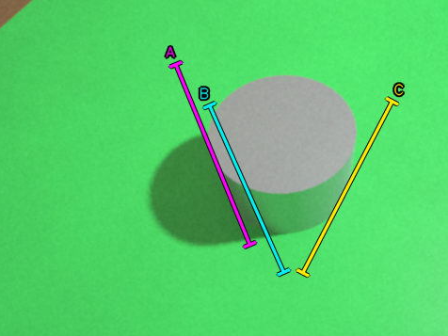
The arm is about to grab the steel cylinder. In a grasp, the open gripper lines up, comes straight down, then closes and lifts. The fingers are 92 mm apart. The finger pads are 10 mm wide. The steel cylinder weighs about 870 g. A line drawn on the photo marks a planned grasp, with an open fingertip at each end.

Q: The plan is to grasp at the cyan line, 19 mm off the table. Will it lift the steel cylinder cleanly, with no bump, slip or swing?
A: No.
